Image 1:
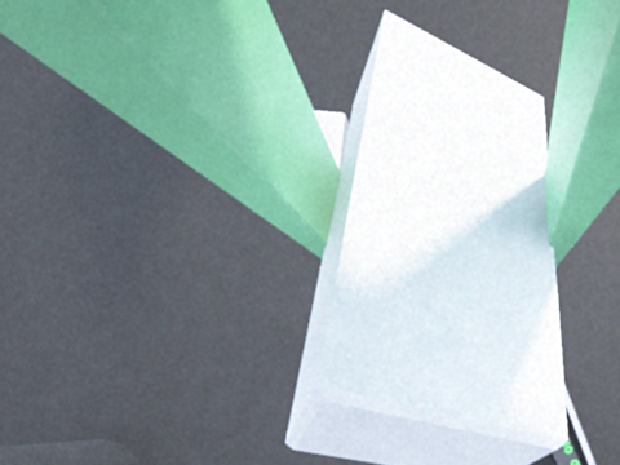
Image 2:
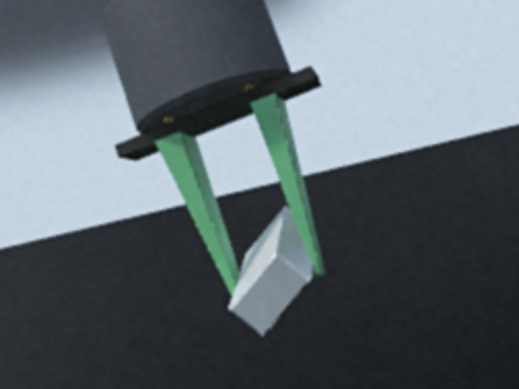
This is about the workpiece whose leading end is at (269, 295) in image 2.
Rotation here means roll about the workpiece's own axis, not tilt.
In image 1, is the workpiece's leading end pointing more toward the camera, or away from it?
away
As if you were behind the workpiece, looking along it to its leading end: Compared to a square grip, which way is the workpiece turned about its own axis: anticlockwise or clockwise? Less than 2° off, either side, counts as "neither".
clockwise
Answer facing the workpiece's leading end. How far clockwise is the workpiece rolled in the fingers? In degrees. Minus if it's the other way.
-29
